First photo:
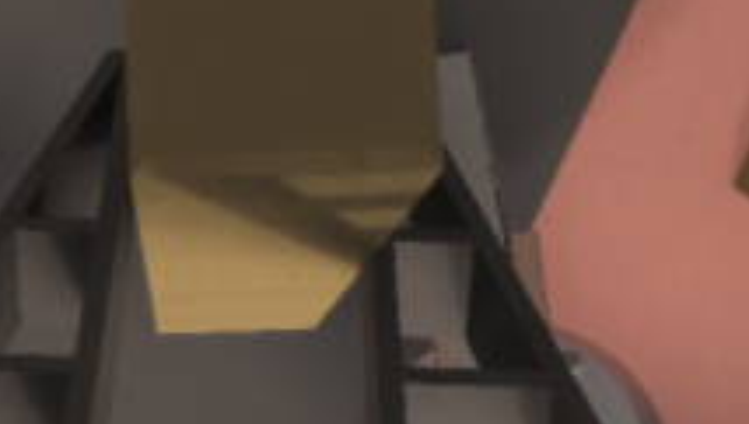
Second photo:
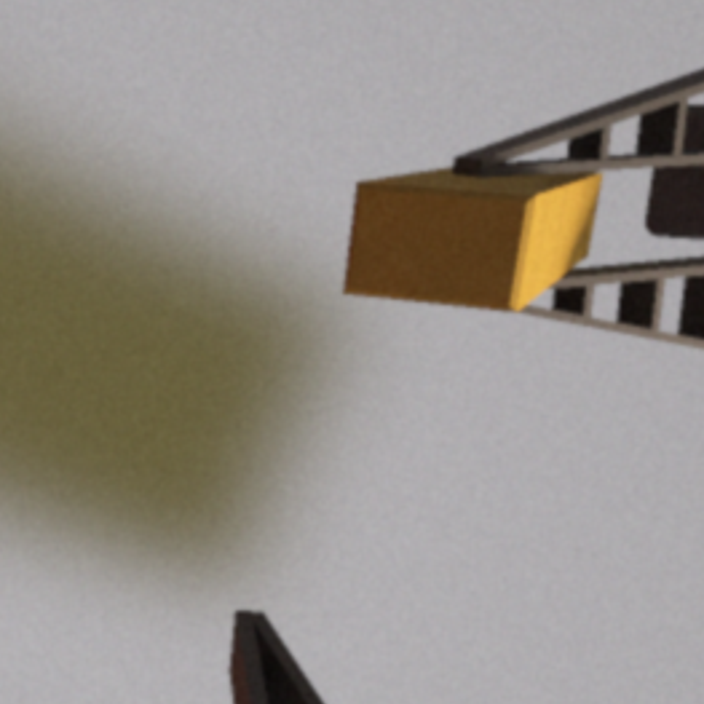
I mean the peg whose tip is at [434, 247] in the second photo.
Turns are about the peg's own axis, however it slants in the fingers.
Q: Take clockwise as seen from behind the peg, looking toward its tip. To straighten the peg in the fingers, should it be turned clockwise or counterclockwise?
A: Clockwise
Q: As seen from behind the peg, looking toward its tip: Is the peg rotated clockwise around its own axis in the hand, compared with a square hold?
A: No
